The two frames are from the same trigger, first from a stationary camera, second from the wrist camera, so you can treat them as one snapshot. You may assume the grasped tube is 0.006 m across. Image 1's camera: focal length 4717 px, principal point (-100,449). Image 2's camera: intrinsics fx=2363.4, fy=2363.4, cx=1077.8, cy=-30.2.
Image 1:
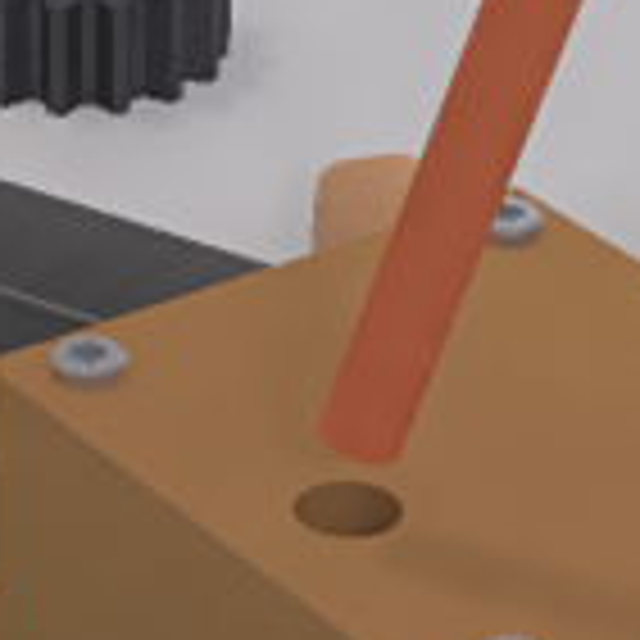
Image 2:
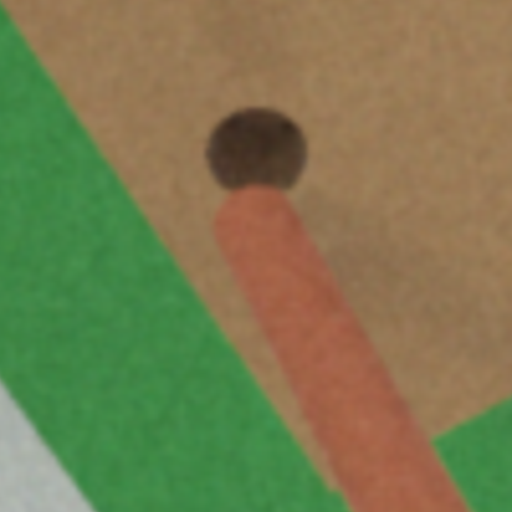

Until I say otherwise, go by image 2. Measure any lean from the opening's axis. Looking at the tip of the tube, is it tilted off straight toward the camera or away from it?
Toward
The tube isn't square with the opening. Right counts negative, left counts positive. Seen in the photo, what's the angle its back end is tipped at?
-16°
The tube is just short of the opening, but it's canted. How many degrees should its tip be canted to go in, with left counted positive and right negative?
-16°
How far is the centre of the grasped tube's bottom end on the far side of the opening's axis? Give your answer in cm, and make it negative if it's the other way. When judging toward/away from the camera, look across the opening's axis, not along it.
0.28
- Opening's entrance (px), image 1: (348,509)
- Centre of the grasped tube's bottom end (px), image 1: (359,438)
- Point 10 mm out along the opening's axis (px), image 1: (352,383)
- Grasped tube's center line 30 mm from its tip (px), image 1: (506,66)
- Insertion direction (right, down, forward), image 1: [0.02, 0.86, 0.51]
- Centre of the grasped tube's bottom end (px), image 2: (253,222)
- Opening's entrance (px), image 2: (257,153)
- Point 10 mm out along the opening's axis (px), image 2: (249,199)
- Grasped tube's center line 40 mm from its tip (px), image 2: (401,495)
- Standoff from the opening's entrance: 0.74 cm
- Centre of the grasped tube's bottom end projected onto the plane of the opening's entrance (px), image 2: (259,188)
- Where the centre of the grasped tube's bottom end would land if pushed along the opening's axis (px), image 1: (355,531)
